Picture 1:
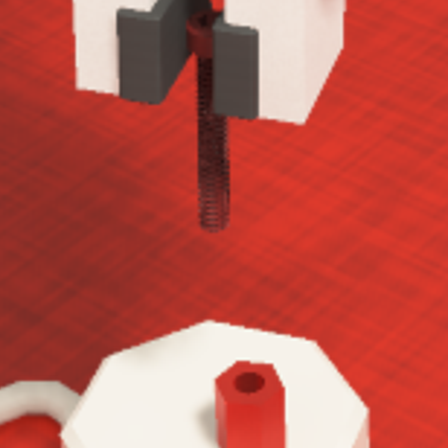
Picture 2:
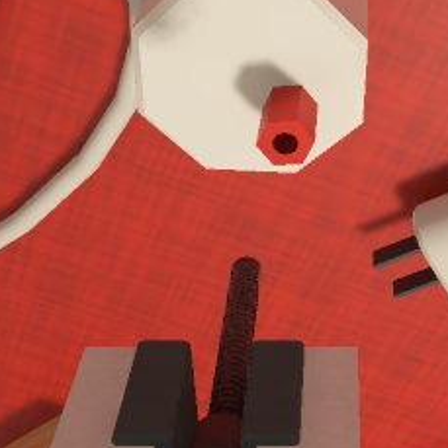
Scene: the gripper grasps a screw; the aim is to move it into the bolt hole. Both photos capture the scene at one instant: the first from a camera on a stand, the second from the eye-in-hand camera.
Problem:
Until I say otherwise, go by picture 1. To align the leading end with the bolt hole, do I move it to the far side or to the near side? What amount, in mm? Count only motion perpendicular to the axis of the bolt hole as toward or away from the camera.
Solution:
0 mm
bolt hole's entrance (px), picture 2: (285, 143)
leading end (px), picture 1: (214, 224)
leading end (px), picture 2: (247, 267)
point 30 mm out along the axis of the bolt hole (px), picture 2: (271, 245)
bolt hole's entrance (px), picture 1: (248, 382)

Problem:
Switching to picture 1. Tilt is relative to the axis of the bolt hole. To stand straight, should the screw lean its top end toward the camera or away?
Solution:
toward

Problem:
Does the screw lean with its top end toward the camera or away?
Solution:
away
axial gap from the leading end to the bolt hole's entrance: 33 mm
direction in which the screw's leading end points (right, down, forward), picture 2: [0.00, -0.46, 0.89]
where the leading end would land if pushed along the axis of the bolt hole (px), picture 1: (223, 386)
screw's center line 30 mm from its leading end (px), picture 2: (226, 414)
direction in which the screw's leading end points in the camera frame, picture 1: [-0.02, 0.88, 0.47]
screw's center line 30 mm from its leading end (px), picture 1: (212, 62)
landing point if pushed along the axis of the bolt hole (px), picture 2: (266, 151)
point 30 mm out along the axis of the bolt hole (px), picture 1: (241, 237)
